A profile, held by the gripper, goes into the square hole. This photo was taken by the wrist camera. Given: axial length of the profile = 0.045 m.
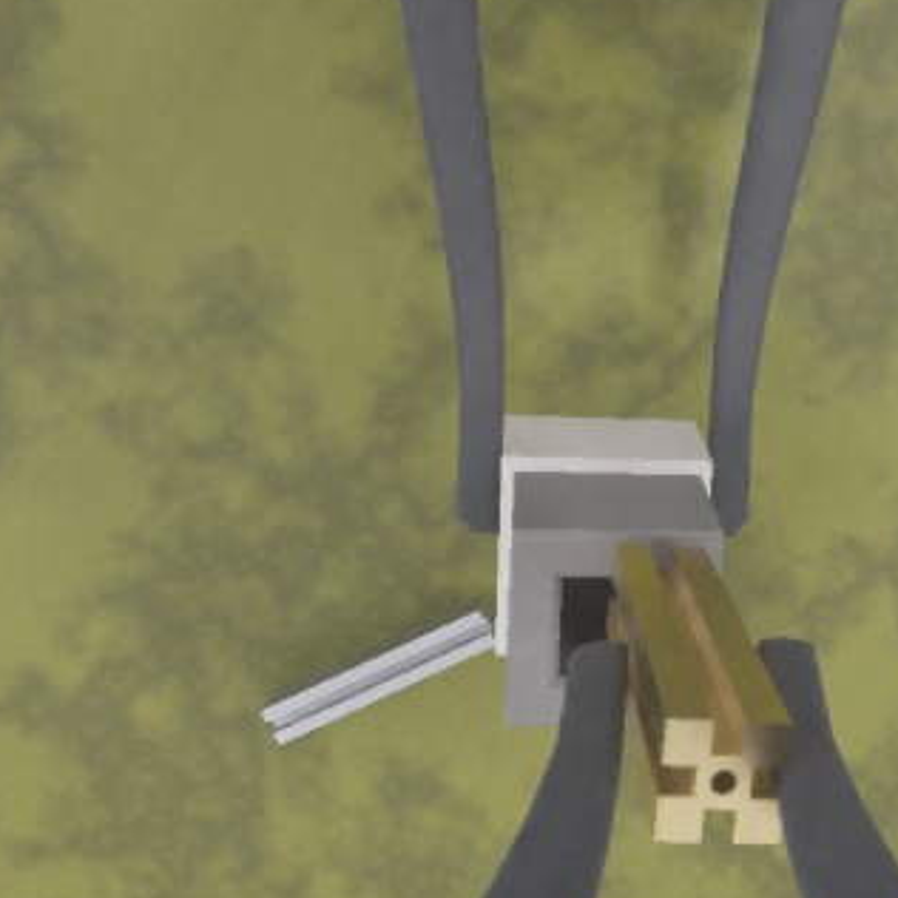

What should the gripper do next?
Tilt the profile's tail end 2.1° left and 2.7° away from the camera, pivoting on its tip. Turn it 3.0° counterclockwise, as seen from its tail end. Shift the profile 5.4 mm left and 4.6 mm away from the camera. Then push it straight in.
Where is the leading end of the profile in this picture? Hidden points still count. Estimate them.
(655, 588)
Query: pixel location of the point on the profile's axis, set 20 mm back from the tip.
(679, 658)
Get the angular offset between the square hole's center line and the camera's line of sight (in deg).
24.3
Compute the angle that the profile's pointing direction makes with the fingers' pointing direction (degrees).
9.1
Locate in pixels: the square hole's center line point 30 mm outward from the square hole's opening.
(633, 769)
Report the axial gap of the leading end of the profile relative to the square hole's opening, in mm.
1.5
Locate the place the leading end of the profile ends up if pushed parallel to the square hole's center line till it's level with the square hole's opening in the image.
(654, 583)
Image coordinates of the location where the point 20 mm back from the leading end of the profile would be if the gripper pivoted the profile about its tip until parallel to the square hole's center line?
(674, 668)
